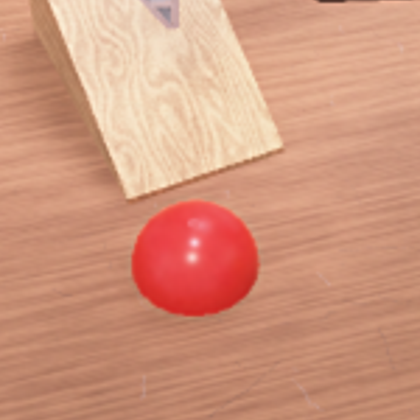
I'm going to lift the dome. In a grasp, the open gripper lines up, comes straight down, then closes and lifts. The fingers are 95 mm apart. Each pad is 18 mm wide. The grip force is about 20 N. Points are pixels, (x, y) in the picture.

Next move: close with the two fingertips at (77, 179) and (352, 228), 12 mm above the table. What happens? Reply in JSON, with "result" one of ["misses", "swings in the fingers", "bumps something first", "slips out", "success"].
{"result": "slips out"}
